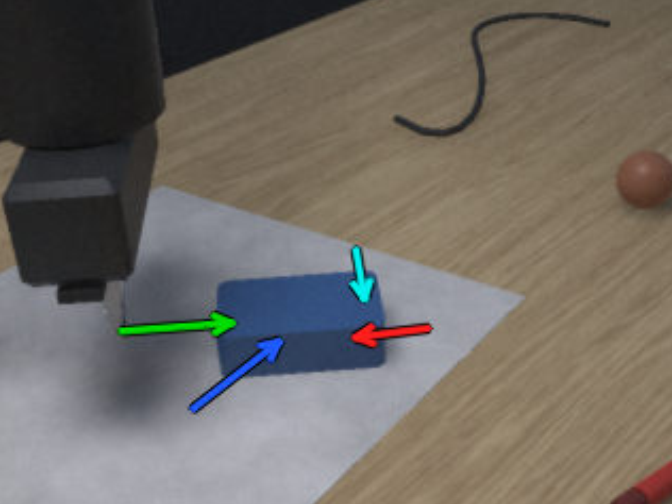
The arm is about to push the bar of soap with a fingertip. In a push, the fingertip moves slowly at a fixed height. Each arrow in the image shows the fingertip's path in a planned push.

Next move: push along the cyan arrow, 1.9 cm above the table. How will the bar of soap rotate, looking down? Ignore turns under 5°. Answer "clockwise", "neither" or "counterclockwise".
clockwise
